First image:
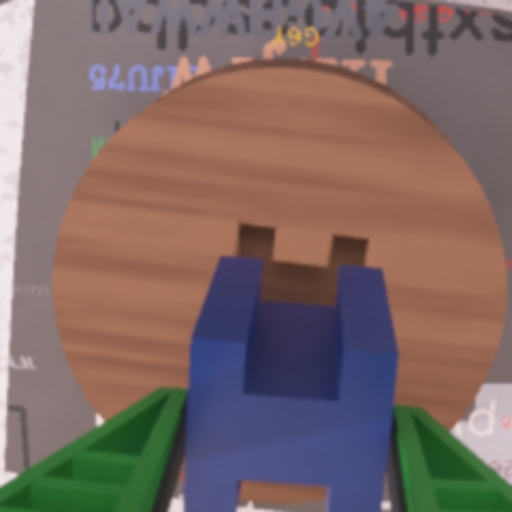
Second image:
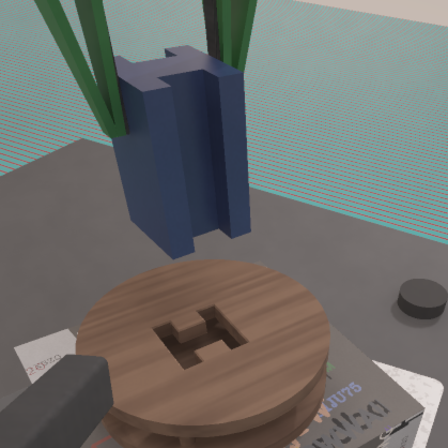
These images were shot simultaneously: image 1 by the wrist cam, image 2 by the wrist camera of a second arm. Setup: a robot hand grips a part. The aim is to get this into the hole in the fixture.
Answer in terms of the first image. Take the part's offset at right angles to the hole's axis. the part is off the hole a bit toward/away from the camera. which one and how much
toward, 6.1 mm
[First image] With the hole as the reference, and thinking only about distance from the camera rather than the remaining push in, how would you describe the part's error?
Closer to the camera than the target
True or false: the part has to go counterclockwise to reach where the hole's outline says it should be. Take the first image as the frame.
False.
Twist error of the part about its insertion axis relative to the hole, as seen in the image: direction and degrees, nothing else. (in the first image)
counterclockwise 3°
